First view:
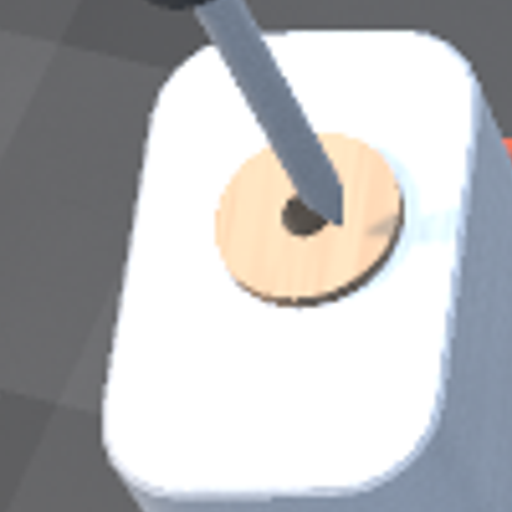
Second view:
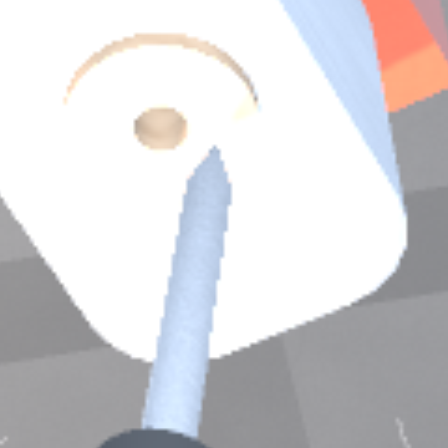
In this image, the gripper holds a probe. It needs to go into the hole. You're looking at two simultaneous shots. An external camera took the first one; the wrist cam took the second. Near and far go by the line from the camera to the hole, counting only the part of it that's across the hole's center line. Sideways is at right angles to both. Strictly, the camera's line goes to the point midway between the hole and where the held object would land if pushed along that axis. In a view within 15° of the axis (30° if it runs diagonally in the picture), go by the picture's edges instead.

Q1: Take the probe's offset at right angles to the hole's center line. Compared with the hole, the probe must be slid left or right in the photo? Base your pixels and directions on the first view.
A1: Left
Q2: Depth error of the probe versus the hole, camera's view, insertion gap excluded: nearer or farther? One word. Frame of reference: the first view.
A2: nearer
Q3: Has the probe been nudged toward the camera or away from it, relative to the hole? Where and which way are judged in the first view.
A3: Toward it
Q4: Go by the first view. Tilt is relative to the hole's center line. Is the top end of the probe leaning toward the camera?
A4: No
